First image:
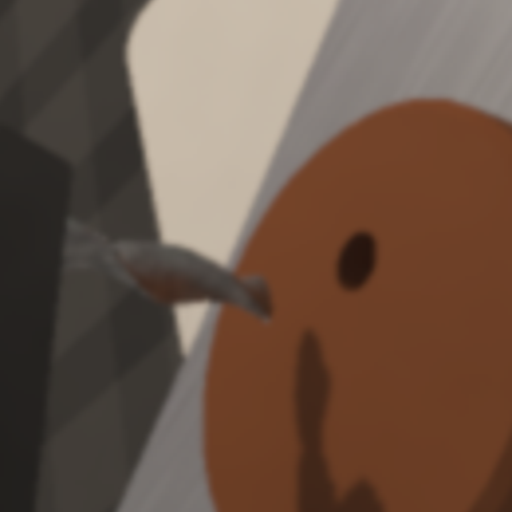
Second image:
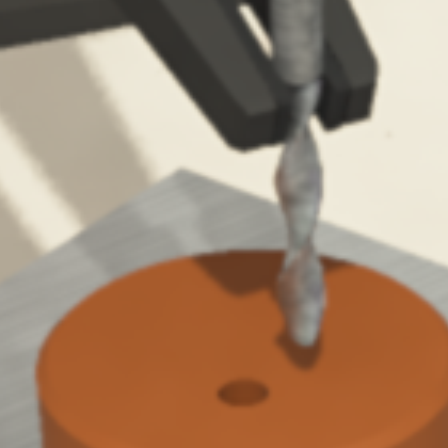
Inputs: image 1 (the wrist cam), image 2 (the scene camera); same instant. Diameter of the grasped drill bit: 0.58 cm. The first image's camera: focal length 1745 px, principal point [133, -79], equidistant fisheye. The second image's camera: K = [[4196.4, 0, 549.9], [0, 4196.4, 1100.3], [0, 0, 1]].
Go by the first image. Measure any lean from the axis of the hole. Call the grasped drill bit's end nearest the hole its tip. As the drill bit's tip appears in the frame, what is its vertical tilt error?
Tip tilted up
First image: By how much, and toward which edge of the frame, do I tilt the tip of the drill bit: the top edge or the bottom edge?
2° toward the bottom edge
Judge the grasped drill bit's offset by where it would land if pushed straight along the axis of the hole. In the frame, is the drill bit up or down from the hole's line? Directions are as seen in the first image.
It's down from the line in the frame.
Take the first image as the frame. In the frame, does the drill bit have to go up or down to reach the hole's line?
It has to go up in the frame.
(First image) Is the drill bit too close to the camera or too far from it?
Too far
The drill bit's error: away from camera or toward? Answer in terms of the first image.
Away from the camera.
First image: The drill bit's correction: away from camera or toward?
Toward the camera.
